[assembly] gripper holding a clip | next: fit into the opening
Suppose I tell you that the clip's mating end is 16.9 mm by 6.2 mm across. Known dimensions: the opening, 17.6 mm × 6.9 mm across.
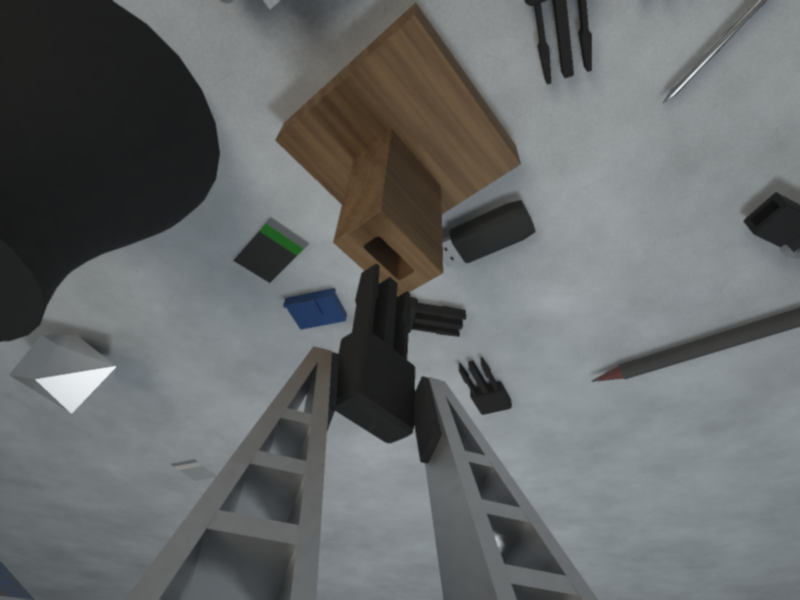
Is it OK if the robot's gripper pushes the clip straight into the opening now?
Yes. It's lined up and straight, so push it straight in.
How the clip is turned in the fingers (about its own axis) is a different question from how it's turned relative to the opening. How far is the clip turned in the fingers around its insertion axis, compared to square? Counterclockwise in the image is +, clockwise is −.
-29°
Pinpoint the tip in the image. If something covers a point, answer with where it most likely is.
(386,283)
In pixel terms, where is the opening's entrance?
(389,259)
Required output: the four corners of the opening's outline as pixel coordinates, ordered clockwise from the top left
(361,246), (378,235), (415,271), (398,281)
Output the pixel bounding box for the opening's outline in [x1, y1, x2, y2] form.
[361, 235, 415, 281]
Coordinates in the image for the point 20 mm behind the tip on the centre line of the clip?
(381,334)
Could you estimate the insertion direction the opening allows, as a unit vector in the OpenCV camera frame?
[0.05, -0.69, 0.72]
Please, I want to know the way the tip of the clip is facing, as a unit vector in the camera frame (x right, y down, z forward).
[0.05, -0.69, 0.72]
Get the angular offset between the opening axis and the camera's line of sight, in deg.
39
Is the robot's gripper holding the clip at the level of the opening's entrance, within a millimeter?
no
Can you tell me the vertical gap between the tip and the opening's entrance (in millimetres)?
11.3
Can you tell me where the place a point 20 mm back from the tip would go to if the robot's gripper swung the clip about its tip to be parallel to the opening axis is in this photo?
(381,334)
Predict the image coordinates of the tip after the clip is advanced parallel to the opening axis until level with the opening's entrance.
(388,259)
